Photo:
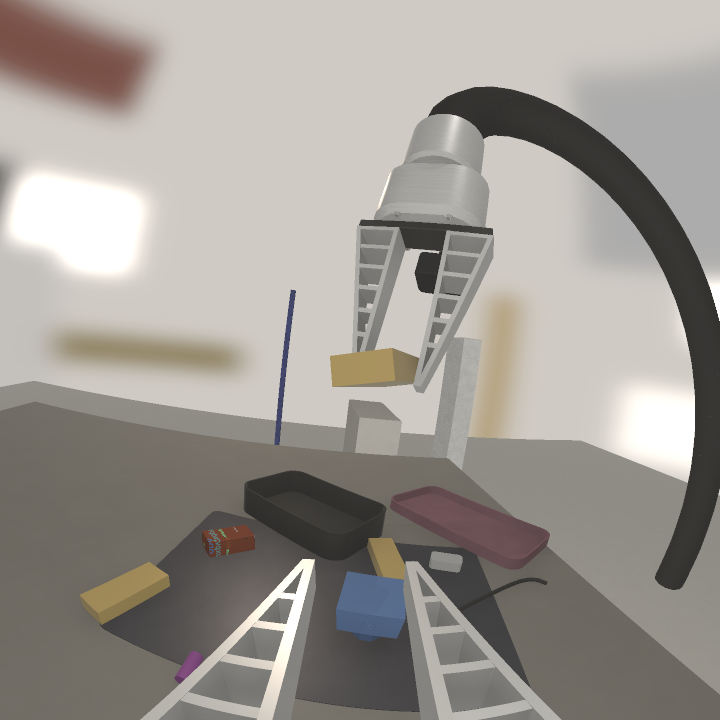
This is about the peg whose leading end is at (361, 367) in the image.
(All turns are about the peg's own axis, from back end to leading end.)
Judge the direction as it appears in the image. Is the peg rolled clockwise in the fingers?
no
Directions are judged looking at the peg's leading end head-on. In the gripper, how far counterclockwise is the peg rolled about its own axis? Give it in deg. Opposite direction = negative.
+16.1
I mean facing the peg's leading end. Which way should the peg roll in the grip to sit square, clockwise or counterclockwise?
clockwise
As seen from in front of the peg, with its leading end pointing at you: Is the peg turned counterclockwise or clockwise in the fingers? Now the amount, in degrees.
counterclockwise, 16.1 deg
